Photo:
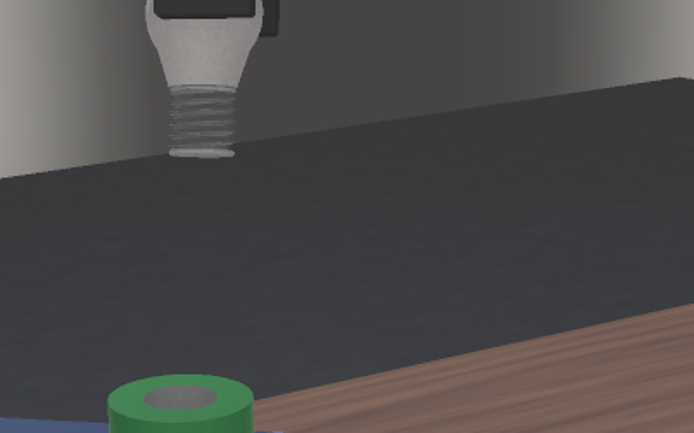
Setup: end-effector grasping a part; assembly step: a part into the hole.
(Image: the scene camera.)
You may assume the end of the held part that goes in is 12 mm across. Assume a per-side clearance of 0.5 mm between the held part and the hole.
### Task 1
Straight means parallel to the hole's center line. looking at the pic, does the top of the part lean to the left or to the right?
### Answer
right

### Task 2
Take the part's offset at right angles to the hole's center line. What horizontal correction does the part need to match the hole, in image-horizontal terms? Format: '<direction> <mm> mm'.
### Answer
left 5 mm

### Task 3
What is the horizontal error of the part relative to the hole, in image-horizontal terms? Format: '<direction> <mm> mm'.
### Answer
right 5 mm

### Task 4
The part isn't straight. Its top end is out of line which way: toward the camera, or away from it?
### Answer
away

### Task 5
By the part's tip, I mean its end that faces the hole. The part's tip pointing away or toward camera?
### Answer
toward

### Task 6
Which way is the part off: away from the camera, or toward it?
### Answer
away

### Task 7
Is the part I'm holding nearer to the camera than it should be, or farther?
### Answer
It's farther than it should be.
